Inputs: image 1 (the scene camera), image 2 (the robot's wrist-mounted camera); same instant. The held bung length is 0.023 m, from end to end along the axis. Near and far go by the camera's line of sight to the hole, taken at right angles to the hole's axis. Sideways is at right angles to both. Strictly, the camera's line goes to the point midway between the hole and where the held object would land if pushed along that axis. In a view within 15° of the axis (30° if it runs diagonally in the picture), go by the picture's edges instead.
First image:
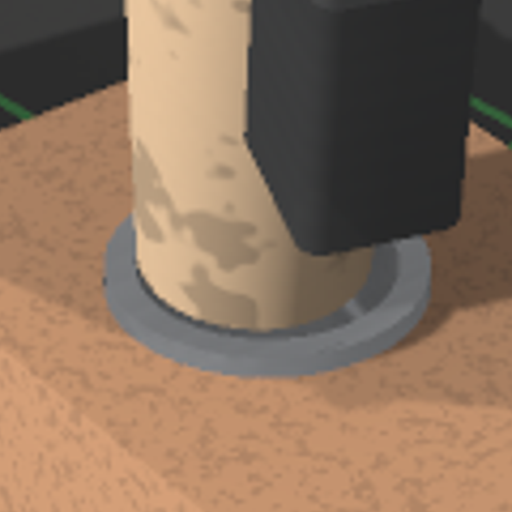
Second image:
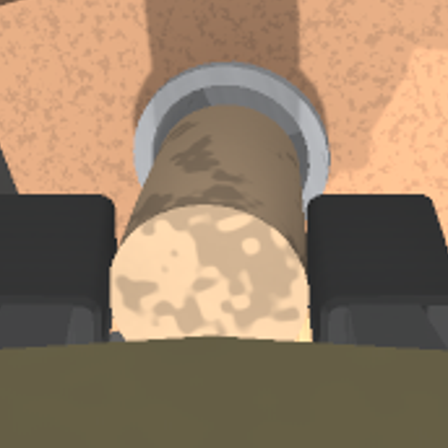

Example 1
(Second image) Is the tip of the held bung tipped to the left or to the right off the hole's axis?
Left
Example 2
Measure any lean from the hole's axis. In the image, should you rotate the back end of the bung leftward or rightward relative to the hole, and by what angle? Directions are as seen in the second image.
Leftward, 5.6°
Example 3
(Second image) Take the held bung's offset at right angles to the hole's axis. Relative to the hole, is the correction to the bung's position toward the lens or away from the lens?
Toward the lens
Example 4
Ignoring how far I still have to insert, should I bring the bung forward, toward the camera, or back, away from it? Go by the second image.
I should bring it forward.
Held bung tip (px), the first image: [254, 252]
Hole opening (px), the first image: [267, 262]
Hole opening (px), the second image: [229, 159]
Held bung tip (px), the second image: [228, 170]
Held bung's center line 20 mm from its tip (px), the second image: [210, 278]
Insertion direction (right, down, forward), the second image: [0.18, -0.34, 0.92]
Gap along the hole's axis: 0.8 mm
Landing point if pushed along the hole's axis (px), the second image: [229, 167]
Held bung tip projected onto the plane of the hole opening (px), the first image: [254, 264]
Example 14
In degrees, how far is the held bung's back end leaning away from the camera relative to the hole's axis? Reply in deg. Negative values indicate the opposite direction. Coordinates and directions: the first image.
-5.7
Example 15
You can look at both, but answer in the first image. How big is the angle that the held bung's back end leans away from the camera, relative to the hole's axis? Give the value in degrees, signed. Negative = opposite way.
-5.7
